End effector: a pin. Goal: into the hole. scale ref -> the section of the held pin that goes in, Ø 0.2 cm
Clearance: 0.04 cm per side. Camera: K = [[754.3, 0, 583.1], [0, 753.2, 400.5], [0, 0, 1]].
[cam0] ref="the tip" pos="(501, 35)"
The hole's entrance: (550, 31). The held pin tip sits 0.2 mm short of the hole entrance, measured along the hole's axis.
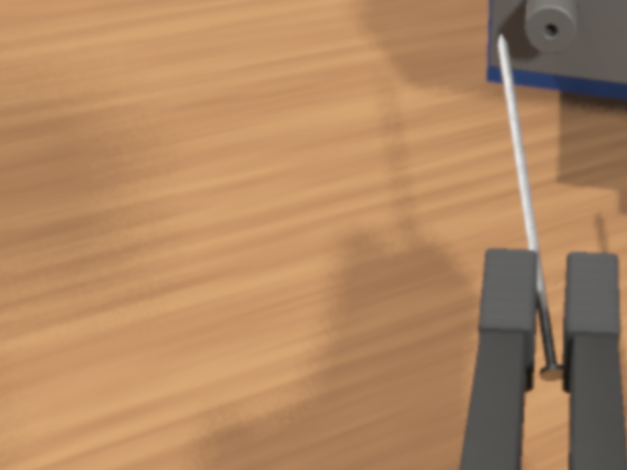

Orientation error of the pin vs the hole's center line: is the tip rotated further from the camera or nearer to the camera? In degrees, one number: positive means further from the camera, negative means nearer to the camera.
-7
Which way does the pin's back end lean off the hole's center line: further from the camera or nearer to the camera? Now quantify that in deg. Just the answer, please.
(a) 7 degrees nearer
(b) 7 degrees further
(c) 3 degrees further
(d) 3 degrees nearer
b
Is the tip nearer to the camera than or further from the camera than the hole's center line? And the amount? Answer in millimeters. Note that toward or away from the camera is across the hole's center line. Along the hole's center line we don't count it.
further, 2.1 mm
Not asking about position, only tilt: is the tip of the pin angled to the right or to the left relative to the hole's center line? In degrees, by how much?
left, 10 degrees
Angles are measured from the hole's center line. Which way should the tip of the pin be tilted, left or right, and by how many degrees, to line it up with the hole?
Right, 10 degrees
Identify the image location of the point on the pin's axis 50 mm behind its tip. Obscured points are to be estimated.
(530, 228)
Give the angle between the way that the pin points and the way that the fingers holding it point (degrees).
12 degrees
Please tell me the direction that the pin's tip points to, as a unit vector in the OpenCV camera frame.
[-0.15, -0.90, 0.41]
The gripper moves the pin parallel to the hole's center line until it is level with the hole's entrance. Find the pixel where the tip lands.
(501, 34)
